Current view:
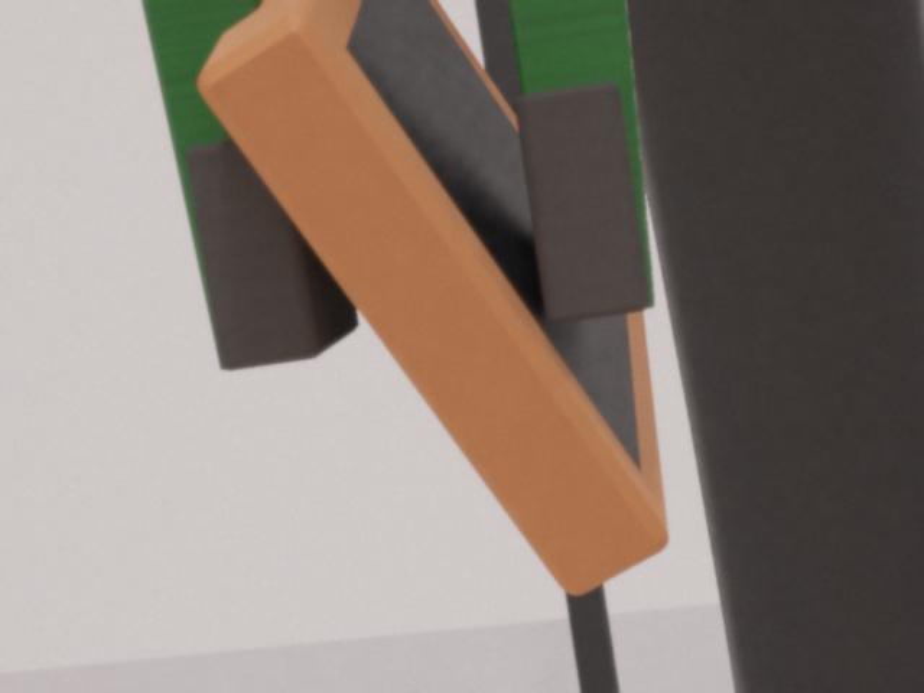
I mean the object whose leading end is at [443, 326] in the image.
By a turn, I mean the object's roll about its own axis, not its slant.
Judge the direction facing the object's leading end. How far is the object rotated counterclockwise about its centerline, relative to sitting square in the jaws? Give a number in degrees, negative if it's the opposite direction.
24
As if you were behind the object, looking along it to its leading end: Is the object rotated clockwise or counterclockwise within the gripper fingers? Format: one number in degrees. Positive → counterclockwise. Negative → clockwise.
-24
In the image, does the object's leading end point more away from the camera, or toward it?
Toward
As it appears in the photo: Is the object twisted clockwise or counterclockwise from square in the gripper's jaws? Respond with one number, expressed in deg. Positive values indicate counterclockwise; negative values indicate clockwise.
24
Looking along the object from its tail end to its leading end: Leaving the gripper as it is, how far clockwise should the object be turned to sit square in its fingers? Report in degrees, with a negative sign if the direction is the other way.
-24
